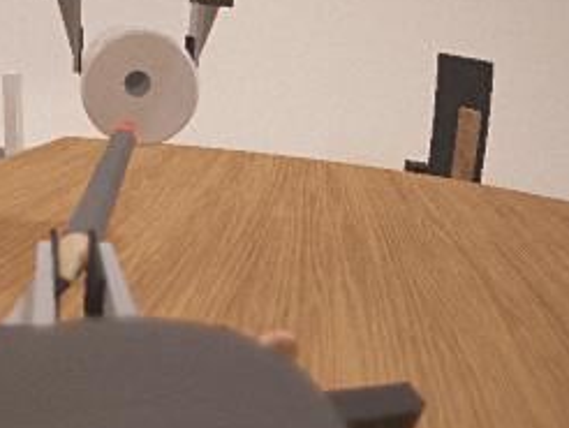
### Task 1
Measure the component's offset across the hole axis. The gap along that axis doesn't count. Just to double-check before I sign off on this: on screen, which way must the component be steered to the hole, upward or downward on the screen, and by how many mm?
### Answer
Upward, 18 mm
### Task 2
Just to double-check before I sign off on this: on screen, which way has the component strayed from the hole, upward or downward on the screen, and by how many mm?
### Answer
Downward, 18 mm
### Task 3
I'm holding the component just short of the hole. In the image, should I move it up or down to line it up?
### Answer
up
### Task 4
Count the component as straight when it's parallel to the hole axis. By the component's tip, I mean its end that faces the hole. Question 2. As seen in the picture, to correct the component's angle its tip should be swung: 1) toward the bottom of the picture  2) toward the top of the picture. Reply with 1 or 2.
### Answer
1
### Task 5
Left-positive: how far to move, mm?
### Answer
-5 mm
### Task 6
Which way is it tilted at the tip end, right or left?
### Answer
right
